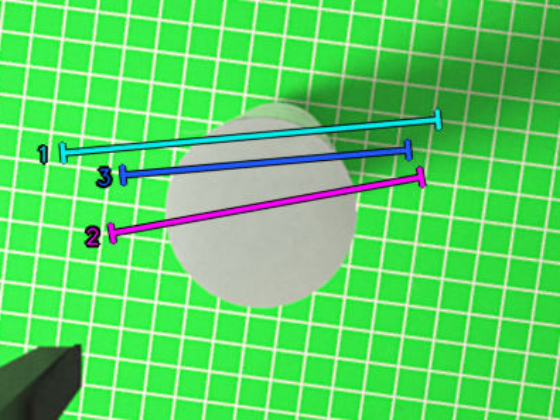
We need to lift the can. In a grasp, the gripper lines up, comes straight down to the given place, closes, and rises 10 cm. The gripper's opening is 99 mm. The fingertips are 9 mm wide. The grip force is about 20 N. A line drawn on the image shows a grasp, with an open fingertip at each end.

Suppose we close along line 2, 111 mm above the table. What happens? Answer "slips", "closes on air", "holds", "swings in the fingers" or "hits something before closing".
holds
